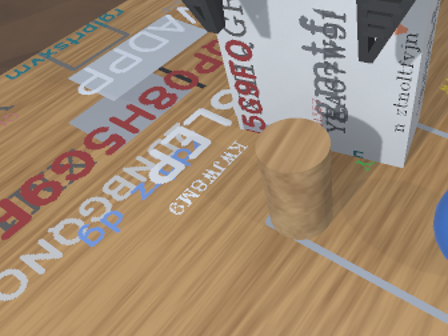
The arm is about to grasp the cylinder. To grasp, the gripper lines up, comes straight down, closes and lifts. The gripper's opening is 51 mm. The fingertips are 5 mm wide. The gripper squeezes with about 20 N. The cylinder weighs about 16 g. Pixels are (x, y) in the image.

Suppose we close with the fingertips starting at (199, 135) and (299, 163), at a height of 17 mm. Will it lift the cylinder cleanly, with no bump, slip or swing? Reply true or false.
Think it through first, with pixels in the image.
Way in: a finger hits the cylinder at (302, 118).
Answer: false
